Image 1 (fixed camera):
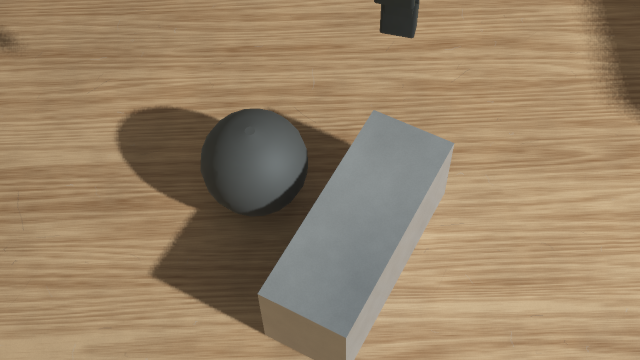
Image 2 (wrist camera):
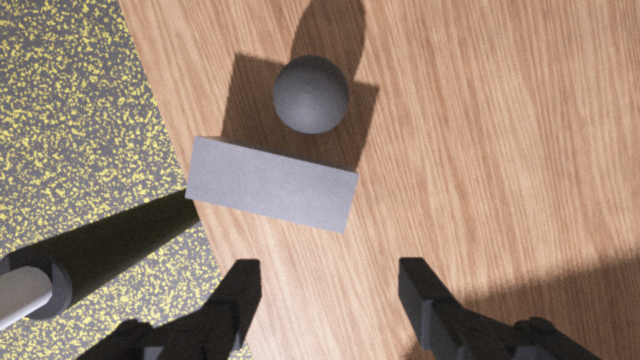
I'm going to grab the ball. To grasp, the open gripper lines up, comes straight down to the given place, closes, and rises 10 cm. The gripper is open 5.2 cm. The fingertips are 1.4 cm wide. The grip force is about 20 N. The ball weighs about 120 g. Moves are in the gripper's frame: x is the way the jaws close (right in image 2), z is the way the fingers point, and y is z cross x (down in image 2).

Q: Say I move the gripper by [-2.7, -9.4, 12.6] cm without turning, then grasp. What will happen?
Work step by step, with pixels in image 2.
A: Open fingertips: [258, 85] and [324, 84]
Their height above the table: 8.0 cm
Way in: clear.
Between the pads: nothing. They close 0.8 cm short of it.
Answer: The fingers miss it, and close on air.

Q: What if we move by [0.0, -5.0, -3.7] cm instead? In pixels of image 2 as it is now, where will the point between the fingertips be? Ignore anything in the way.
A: [326, 153]

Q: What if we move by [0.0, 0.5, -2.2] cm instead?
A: [330, 330]
